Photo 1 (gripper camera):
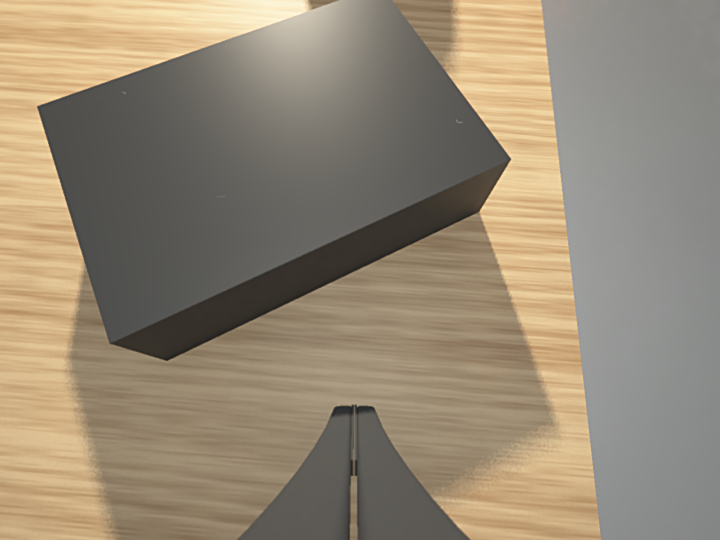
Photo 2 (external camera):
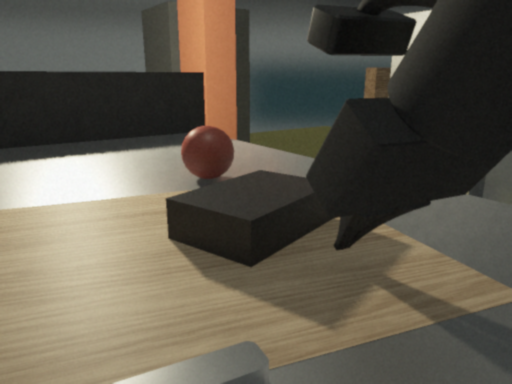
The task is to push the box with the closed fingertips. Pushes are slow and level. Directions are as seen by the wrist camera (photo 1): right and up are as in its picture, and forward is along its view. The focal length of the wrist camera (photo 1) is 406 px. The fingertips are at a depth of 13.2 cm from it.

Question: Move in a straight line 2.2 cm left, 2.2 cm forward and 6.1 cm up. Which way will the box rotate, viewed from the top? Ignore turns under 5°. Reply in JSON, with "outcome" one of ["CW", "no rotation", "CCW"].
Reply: {"outcome": "no rotation"}

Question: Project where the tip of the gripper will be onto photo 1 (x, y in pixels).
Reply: [297, 231]

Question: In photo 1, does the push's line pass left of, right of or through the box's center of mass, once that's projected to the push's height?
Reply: Through it
